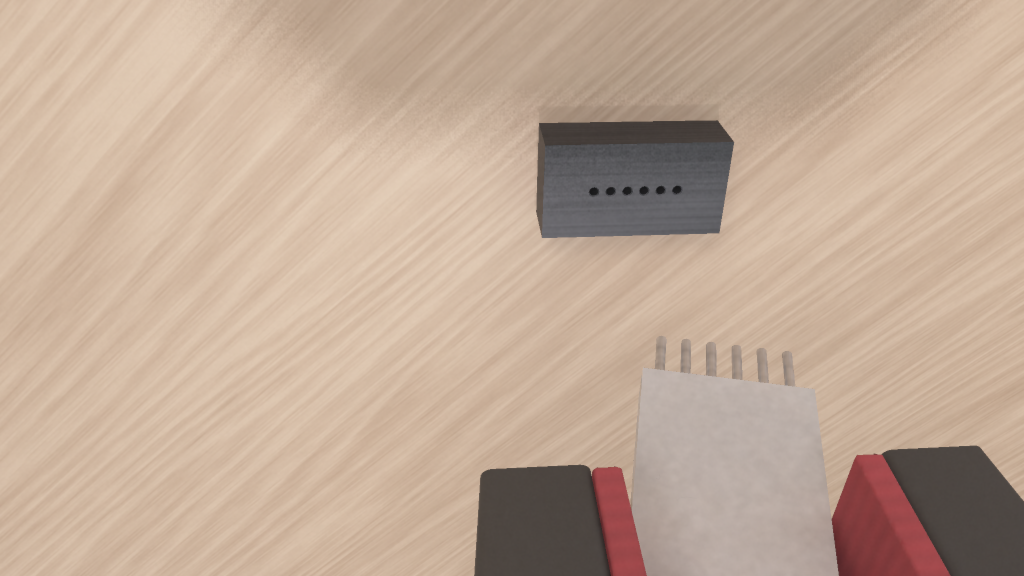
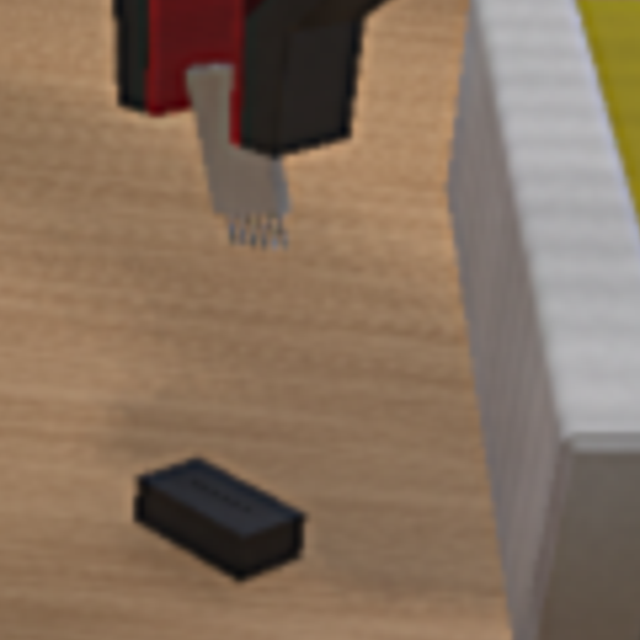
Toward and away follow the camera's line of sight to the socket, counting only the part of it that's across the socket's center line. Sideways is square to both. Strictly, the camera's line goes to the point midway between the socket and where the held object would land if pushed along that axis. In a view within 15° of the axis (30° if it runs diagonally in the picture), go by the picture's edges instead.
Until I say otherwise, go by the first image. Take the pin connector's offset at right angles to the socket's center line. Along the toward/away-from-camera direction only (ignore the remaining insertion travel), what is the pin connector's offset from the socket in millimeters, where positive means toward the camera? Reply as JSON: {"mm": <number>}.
{"mm": 4}
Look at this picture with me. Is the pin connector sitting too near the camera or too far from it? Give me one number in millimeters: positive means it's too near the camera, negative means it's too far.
+4 mm
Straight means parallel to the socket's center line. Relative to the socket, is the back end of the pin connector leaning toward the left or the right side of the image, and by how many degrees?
Toward the left side, 17 degrees
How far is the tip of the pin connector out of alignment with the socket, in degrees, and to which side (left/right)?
17 degrees, right
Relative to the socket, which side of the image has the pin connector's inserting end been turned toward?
Right
